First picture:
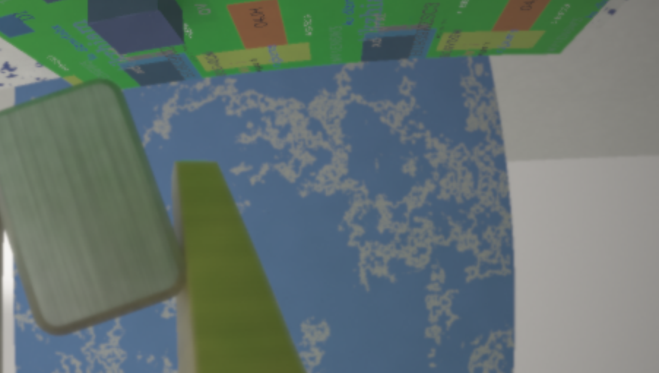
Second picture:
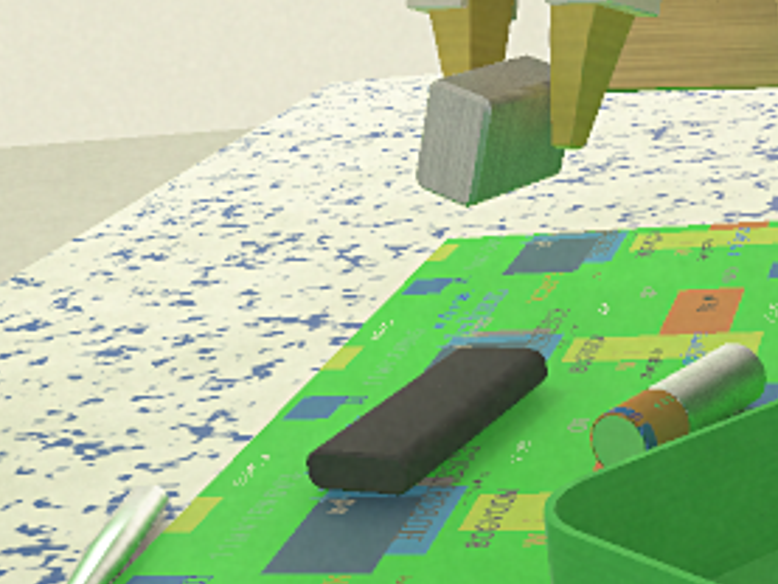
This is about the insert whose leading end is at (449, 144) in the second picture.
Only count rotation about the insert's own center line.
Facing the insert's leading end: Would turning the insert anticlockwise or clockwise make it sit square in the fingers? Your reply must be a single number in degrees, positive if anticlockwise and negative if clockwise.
+18
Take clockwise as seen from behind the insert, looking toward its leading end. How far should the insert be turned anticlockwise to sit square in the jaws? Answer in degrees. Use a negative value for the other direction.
-18
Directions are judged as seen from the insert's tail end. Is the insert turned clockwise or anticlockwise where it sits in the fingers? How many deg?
18 deg anticlockwise
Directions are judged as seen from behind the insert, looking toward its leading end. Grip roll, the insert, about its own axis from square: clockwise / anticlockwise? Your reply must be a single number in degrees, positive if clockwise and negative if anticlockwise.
-18
